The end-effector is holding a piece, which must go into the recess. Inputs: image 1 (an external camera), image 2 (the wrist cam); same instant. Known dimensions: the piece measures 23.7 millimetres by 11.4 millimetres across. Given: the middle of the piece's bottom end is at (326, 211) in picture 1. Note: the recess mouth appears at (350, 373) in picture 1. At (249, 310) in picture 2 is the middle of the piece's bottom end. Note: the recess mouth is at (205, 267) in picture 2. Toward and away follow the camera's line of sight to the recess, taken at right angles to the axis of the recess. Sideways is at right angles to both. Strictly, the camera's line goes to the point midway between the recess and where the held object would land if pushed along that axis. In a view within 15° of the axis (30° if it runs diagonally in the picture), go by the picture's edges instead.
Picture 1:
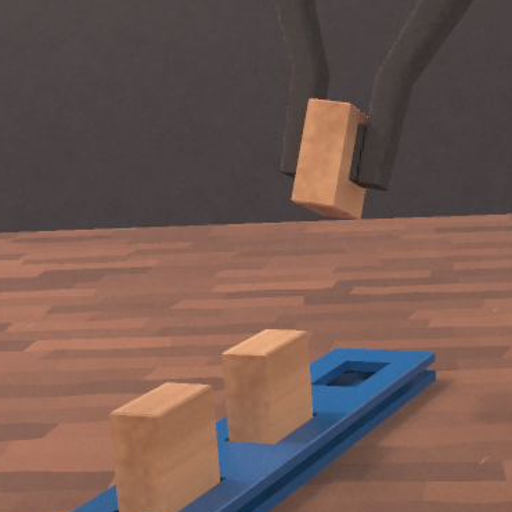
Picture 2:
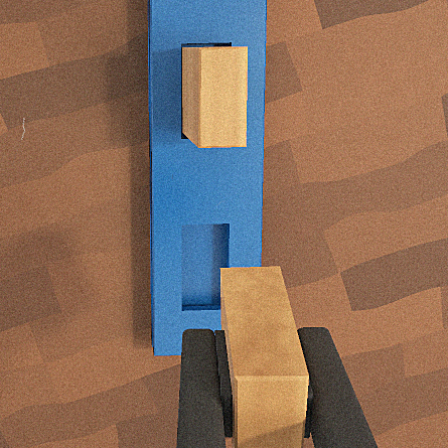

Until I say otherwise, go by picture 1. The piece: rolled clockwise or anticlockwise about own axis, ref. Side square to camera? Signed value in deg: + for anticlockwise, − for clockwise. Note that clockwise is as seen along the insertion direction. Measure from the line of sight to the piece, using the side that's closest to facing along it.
-20
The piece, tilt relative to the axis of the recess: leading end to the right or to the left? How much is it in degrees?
13° left
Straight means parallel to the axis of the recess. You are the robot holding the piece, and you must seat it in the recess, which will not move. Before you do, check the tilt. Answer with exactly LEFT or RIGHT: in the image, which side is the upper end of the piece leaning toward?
RIGHT
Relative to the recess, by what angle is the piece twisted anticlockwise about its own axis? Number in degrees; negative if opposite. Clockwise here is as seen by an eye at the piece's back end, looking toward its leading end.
4
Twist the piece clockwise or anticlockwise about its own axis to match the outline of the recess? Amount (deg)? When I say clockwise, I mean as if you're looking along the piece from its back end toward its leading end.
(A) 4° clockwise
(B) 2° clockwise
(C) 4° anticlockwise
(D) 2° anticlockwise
A
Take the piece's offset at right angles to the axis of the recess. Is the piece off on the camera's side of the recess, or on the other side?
the camera's side
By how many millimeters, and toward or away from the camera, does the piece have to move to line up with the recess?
7.8 mm away from the camera.
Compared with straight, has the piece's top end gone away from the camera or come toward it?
Away
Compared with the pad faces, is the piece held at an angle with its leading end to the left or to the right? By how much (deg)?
0°
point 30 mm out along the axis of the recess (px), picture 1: (344, 266)
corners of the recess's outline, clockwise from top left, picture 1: (309, 384), (346, 360), (390, 362), (355, 387)
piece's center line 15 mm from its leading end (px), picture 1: (336, 155)
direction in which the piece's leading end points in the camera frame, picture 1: [-0.17, 0.98, -0.05]
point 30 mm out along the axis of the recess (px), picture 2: (228, 314)
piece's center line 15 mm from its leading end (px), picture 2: (259, 369)
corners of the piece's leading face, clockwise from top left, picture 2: (222, 268), (276, 266), (273, 350), (223, 350)
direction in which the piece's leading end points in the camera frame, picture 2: [0.09, -0.47, 0.88]
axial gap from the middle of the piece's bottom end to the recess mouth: 46.5 mm
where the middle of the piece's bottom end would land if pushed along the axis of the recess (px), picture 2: (206, 238)
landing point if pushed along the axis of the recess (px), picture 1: (337, 381)
